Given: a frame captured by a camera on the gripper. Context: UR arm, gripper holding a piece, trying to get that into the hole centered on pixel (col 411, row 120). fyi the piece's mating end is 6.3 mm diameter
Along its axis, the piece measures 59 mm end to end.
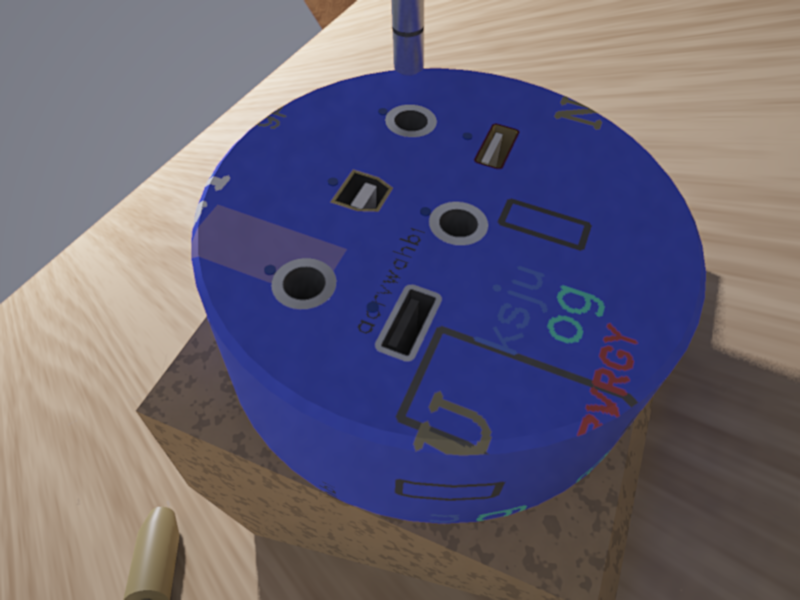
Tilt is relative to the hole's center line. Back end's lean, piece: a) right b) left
b

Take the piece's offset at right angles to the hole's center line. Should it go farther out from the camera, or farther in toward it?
Farther in toward the camera, 7.4 mm.

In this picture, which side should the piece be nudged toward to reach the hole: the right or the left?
It should be nudged toward the right.

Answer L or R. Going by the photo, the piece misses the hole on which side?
L
